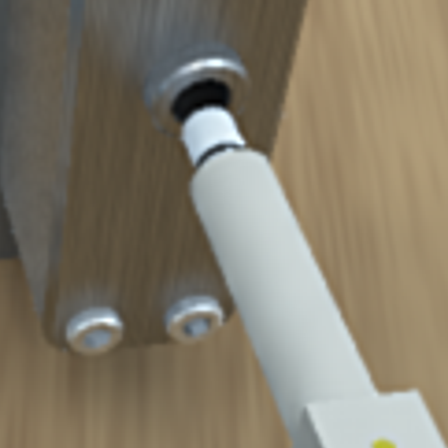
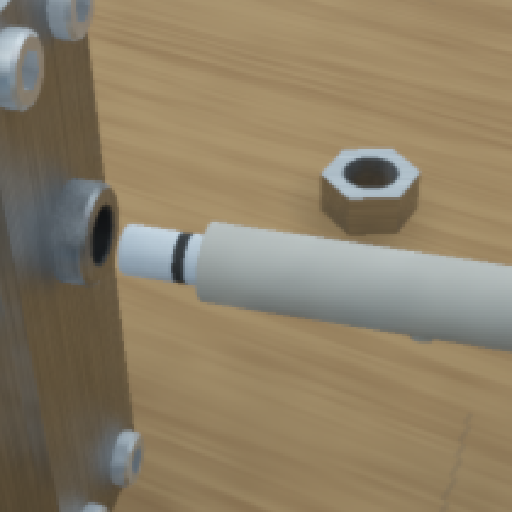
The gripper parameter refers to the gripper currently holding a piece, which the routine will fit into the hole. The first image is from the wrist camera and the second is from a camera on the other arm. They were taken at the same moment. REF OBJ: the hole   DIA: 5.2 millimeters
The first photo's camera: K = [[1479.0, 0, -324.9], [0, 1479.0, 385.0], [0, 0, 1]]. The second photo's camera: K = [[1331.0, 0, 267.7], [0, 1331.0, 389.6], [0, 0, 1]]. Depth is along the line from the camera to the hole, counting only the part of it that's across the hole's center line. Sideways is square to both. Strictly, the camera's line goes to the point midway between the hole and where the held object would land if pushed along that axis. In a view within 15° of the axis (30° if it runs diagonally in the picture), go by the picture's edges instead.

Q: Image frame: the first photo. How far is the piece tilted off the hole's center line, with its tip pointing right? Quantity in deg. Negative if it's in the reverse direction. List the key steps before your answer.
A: Tip at (206, 126)
30 mm back along its center line: (311, 365)
If it were straight, that would be at (311, 365)
The difference has a component of 0.0 px right
At about 13.37 px/mm, that's 0.0 / 13.37 = 0.0 mm
Its rear end leans asin(0.0 / 30) = 0° that way
Answer: 0

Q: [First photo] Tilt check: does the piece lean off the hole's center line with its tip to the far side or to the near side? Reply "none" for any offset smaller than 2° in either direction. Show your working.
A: If it were straight, the piece would be seen about 44° from end-on
It's seen about 44° from end-on
Its rear end leans 44 - 44 = 0°
Answer: none
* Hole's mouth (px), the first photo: (201, 102)
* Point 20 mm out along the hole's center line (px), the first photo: (266, 250)
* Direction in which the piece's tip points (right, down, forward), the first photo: [-0.05, -0.76, 0.65]
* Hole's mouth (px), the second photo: (102, 235)
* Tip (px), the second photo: (126, 249)
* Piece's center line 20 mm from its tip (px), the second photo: (345, 283)
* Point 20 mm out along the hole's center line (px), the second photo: (322, 269)
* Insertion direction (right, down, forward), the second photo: [-0.97, -0.17, 0.20]
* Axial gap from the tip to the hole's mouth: 2.1 mm
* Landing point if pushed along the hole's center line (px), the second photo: (104, 245)
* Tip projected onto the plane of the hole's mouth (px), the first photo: (200, 112)
